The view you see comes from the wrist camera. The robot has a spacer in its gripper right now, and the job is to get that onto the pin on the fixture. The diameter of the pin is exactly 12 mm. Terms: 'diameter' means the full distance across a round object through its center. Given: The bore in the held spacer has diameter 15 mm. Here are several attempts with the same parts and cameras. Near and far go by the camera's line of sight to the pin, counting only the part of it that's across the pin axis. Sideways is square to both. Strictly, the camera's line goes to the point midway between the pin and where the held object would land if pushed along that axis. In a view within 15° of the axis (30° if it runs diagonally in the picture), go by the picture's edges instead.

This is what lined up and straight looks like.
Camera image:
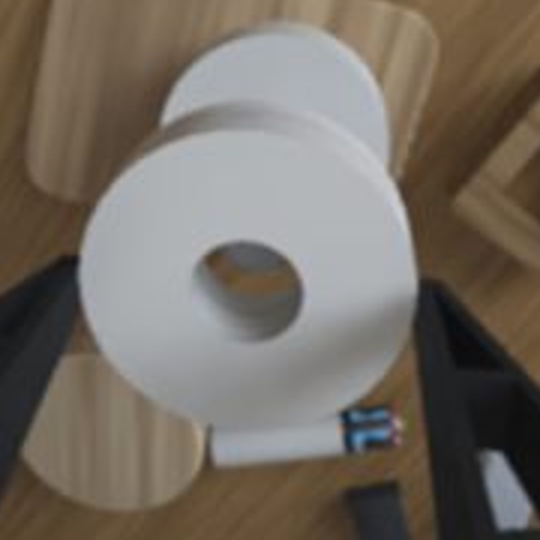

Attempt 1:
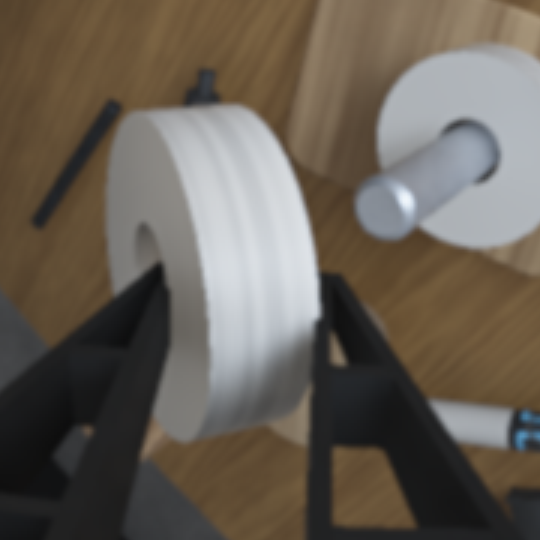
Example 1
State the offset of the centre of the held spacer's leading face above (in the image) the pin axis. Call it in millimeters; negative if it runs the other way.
4
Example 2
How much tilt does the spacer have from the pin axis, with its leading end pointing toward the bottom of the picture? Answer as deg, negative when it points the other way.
21
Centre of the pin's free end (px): (380, 211)

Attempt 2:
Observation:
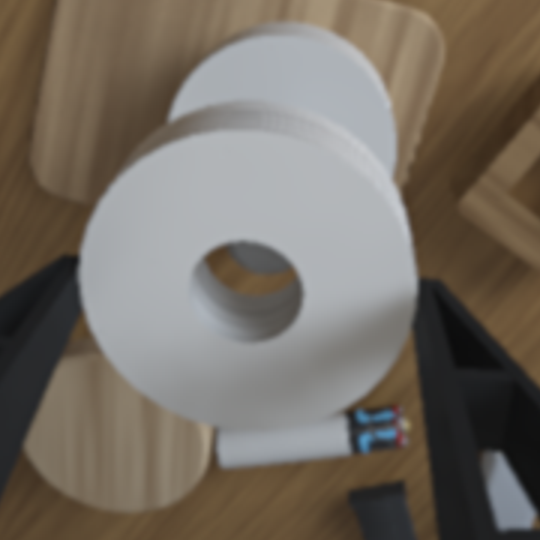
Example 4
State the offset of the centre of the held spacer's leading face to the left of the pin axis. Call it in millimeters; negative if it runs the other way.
1
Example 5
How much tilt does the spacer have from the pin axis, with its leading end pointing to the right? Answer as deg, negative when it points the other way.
0
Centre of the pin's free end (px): (264, 242)

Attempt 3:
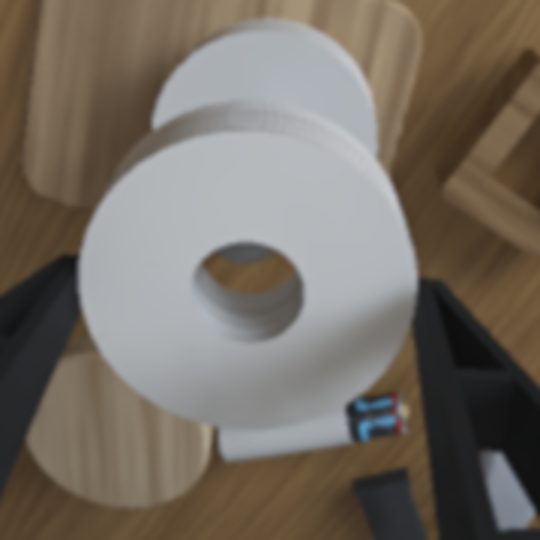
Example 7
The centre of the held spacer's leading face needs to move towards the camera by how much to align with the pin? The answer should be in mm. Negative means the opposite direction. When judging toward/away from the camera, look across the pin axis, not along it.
0
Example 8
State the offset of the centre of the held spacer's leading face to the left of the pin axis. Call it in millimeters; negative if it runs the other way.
-2
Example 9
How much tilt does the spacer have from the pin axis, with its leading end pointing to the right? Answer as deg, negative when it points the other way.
-3
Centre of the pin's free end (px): (243, 232)

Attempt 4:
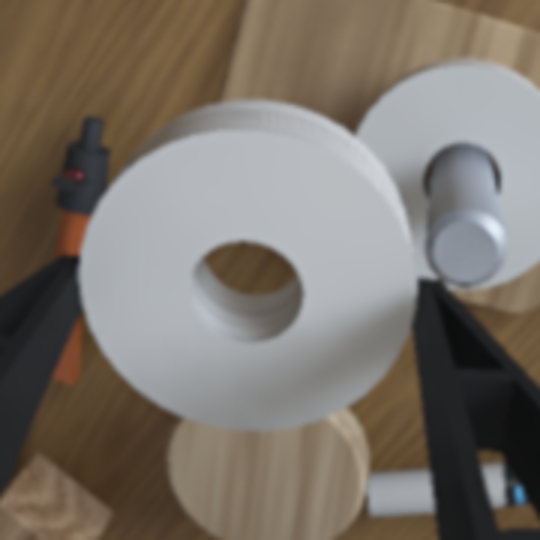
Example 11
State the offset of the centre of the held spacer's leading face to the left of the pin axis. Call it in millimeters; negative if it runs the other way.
29
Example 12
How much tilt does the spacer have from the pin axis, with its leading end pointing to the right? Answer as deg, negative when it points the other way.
-9
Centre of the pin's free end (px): (465, 251)

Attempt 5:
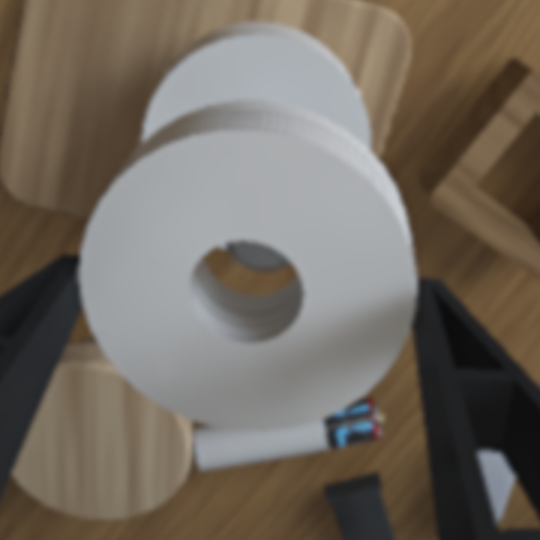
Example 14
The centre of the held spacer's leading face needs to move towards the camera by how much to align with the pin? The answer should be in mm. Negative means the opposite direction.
0
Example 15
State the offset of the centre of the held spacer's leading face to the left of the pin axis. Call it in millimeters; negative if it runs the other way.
2
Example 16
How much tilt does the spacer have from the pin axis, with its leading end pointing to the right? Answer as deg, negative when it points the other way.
6
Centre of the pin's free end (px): (264, 239)

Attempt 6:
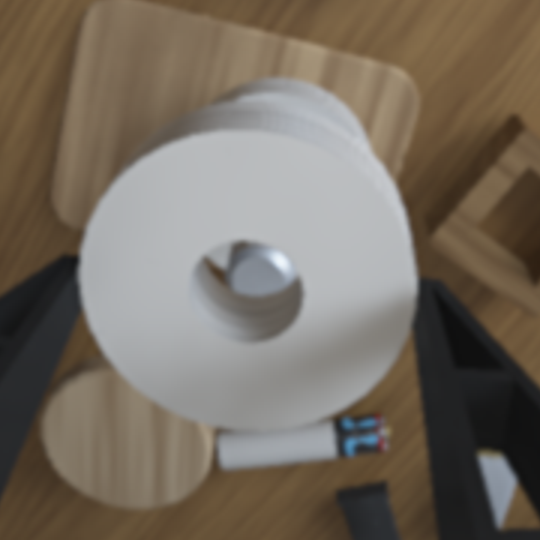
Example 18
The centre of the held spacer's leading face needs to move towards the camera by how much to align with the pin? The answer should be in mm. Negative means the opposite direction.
-16
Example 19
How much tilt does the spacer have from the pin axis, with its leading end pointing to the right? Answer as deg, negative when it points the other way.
0
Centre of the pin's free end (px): (258, 281)

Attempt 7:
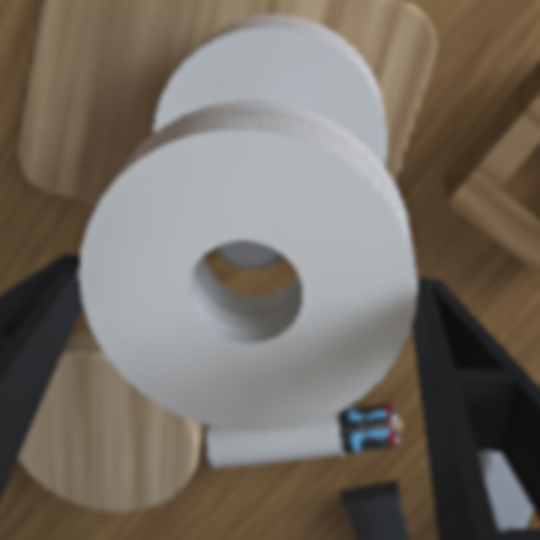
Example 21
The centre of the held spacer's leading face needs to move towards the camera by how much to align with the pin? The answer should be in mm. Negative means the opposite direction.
2
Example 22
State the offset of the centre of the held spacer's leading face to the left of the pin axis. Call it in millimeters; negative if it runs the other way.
-1
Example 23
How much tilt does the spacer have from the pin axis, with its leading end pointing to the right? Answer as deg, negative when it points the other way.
1
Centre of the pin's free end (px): (250, 236)
